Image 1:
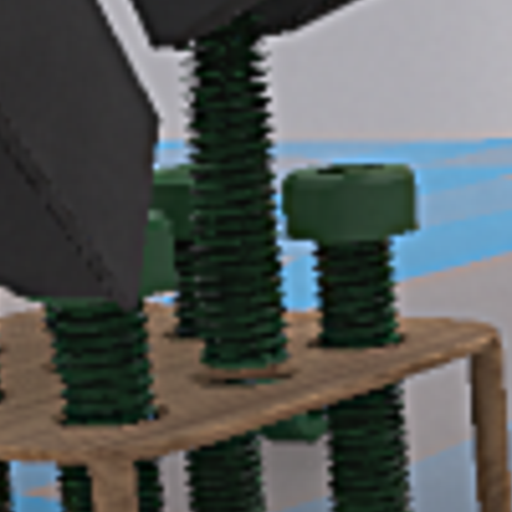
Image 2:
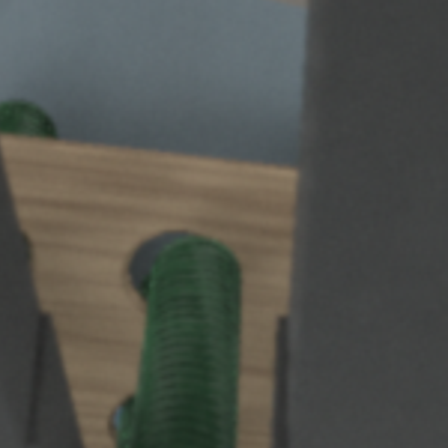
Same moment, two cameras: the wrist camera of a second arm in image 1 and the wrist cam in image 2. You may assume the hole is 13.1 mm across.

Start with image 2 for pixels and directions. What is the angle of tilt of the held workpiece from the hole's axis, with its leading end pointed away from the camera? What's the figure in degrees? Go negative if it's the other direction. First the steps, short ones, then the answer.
Leading end at (197, 272)
30 mm back along its center line: (185, 418)
If it were straight, that would be at (185, 418)
The difference has a component of 0.0 px farther from the camera
At about 6.95 px/mm, that's 0.0 / 6.95 = 0.0 mm
Its tail end leans asin(0.0 / 30) = 0° that way
Answer: 0

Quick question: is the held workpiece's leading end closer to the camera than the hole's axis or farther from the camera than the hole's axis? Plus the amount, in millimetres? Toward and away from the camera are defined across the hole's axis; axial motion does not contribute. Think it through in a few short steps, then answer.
Image 2: leading end at (197, 272), hole at (176, 278)
Image 1: leading end at (245, 361), hole at (242, 375)
Let g be the gap along the axis, d the offset away from image 2's camera, and s the offset to the right in image 2
s ≈ 2.6 mm
In image 2 it looks -0.9 mm out along the axis: 0.54 g + 0.84 d - 0.01 s = -0.9
In image 1 it looks 1.7 mm out along the axis: 0.98 g + 0.11 d - 0.14 s = 1.7
Solving: g = 2.4 mm, d = -2.6 mm
Answer: Closer, 2.6 mm

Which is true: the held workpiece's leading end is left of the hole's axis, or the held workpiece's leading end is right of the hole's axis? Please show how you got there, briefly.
Leading end at (197, 272), hole at (176, 278)
Gap along the axis ≈ 2.4 mm
Pushed straight in, it lands at (198, 262)
Its miss has a component of 19.6 px right
Scale that way ≈ 7.6 px/mm
Offset = 19.6 / 7.6 = 2.6 mm
Answer: Right
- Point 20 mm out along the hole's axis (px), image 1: (231, 222)
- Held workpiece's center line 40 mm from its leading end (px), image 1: (224, 49)
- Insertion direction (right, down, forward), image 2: [0.07, -0.63, 0.77]
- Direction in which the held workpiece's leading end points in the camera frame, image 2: [0.07, -0.63, 0.77]
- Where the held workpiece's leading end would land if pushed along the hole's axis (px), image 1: (247, 380)

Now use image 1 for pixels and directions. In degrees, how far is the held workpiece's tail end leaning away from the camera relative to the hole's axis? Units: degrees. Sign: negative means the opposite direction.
0
